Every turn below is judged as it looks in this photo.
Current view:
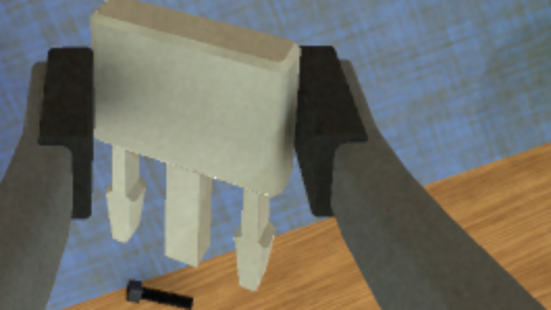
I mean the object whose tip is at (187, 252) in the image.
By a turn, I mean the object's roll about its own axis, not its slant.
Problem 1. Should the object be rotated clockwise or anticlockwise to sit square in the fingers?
anticlockwise

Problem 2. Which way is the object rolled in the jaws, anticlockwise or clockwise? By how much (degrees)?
clockwise, 27°
